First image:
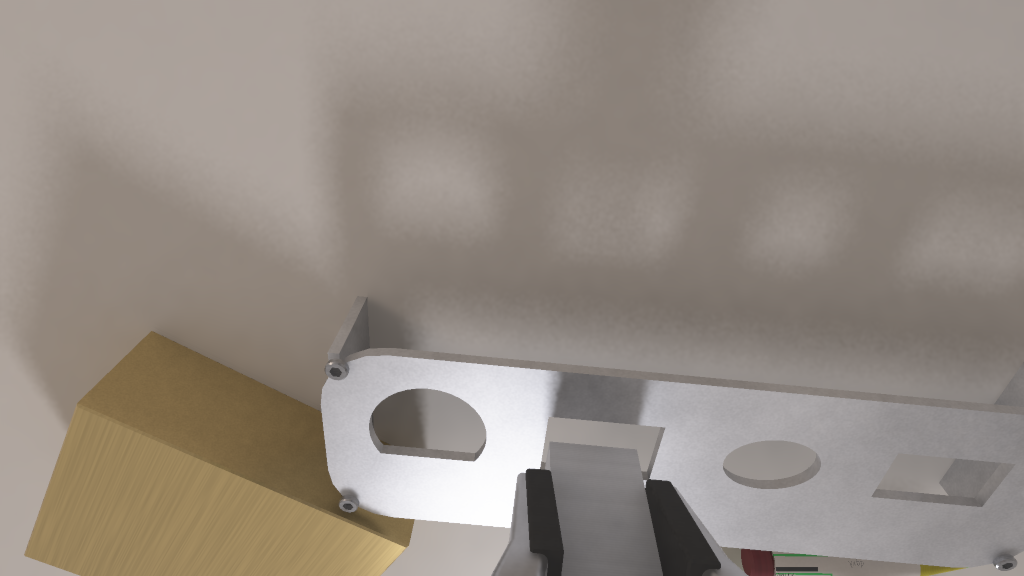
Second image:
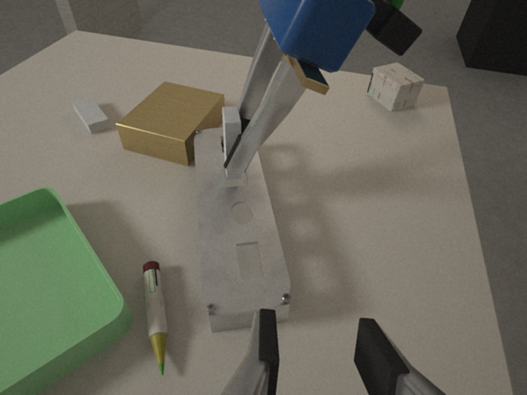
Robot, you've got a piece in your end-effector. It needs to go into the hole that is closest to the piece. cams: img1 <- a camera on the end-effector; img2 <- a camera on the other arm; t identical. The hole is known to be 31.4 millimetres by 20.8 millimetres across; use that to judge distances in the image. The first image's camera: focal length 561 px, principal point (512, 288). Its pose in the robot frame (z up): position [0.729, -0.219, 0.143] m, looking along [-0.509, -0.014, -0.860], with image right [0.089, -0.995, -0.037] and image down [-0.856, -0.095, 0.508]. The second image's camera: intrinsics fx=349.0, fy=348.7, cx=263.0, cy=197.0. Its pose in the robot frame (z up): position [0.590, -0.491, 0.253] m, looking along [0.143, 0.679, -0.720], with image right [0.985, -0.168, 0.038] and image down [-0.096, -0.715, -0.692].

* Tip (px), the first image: (589, 460)
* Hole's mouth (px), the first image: (600, 449)
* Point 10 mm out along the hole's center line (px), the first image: (604, 478)
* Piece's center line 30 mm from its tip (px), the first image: (600, 561)
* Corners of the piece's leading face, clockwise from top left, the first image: (551, 441), (634, 449), (625, 479), (545, 472)
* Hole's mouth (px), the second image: (235, 174)
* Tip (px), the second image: (232, 170)
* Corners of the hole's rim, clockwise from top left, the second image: (223, 164), (244, 162), (248, 185), (226, 187)
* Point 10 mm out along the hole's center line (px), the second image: (235, 166)
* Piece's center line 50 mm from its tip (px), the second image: (231, 126)
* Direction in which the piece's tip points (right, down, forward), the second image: [-0.04, 0.69, 0.72]
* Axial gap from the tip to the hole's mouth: 2.3 mm
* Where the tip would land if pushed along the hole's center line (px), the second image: (232, 172)
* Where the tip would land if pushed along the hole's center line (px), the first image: (588, 454)
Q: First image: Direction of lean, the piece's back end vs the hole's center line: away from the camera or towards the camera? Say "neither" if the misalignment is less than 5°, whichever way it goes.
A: neither
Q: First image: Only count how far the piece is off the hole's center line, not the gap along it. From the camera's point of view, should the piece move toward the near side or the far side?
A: Toward the near side.
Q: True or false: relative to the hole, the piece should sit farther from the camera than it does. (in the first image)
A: False
